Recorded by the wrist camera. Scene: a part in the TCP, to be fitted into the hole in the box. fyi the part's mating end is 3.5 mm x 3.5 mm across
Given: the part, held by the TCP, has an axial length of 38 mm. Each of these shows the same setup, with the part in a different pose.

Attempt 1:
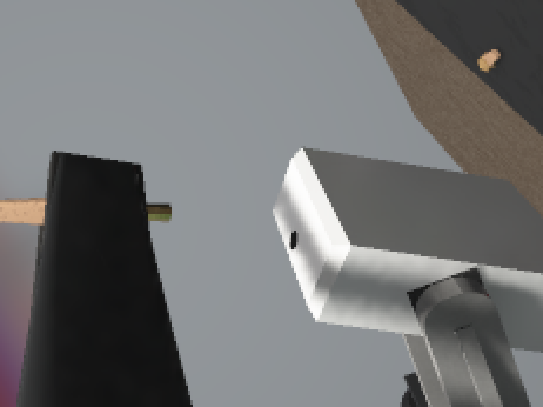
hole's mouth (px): [293, 240]

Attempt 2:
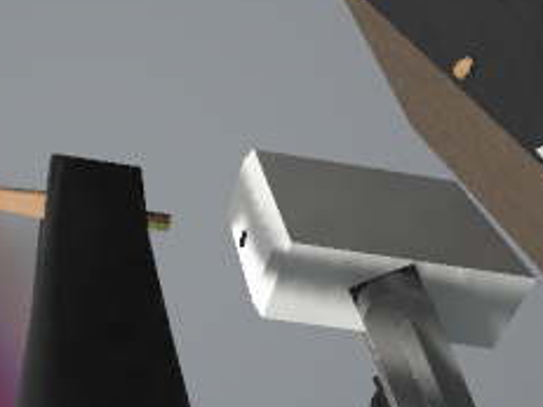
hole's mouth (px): [243, 239]

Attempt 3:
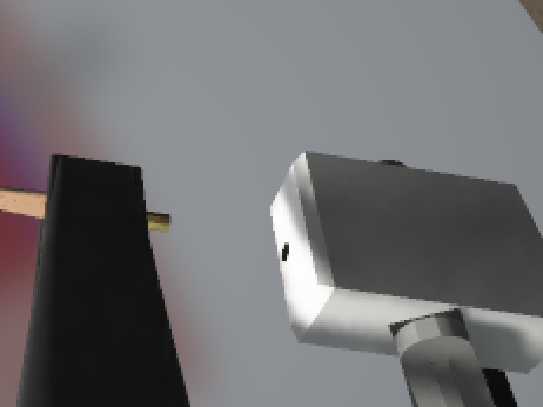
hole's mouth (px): [285, 252]

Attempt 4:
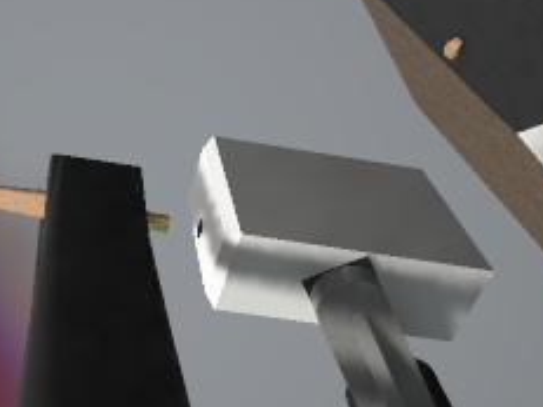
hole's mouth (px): [199, 229]

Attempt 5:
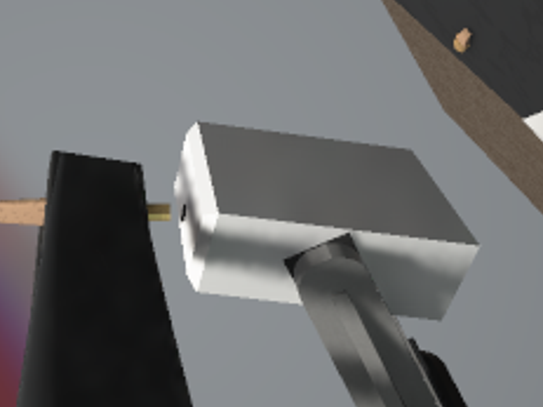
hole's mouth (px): [183, 213]

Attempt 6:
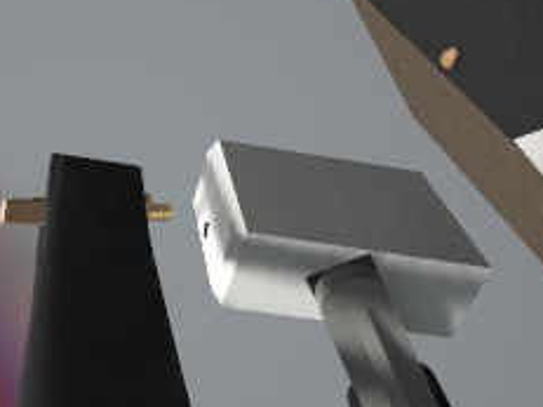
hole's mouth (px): [205, 229]

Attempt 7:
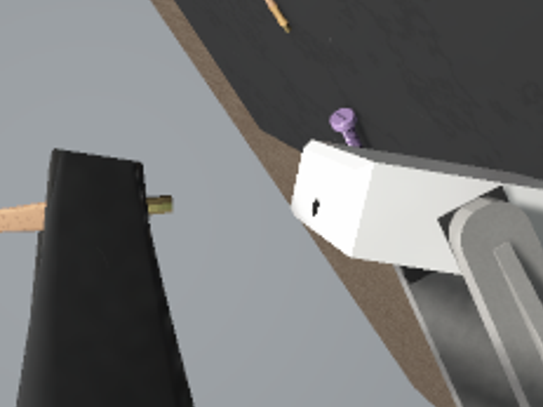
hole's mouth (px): [315, 207]

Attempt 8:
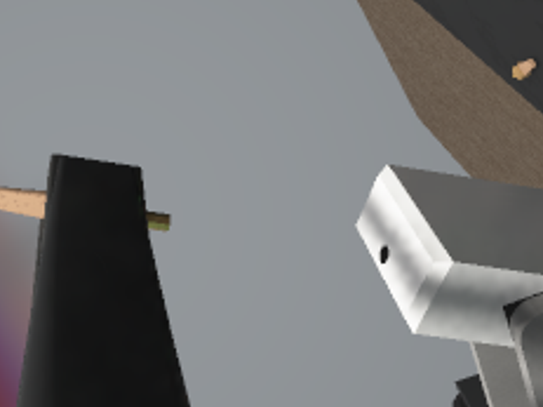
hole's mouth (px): [384, 254]
